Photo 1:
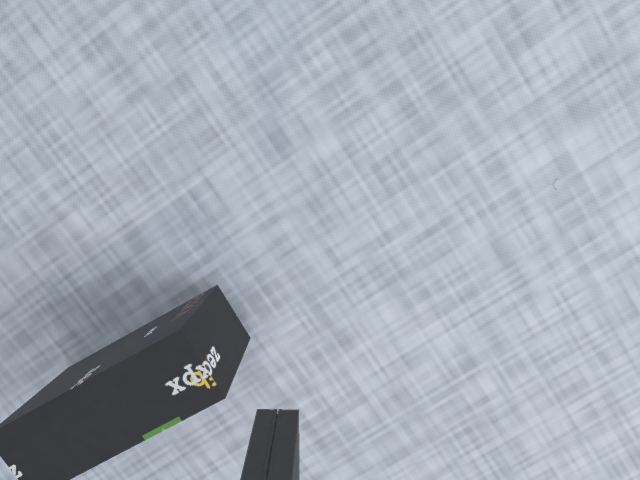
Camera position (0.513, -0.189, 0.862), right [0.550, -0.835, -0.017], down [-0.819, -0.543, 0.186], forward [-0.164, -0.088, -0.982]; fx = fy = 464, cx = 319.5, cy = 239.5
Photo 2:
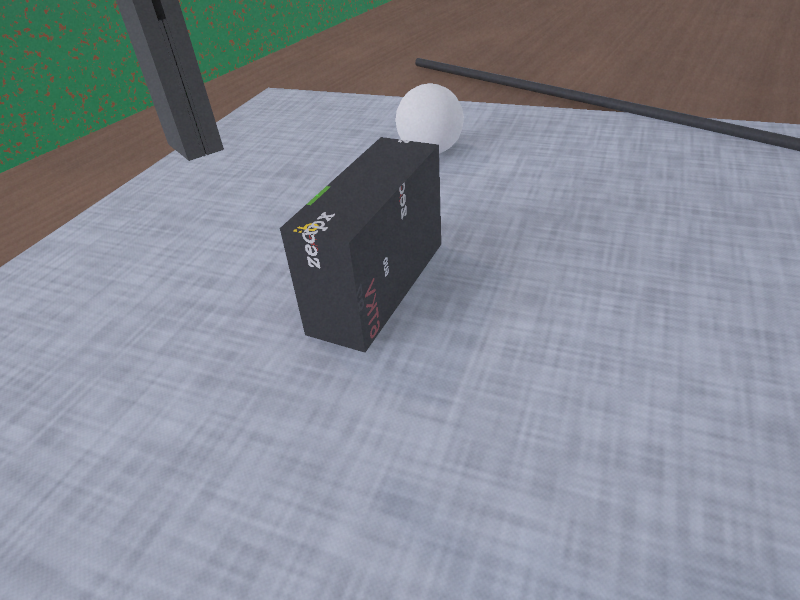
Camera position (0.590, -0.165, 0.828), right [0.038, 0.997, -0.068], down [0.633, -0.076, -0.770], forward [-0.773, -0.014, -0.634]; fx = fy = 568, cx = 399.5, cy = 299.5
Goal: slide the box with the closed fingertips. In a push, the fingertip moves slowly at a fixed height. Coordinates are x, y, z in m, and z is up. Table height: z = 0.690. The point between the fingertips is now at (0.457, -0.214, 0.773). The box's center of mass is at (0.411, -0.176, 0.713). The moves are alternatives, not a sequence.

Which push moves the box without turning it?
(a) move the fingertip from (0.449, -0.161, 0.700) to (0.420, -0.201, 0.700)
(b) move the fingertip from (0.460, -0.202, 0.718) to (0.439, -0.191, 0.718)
(b)
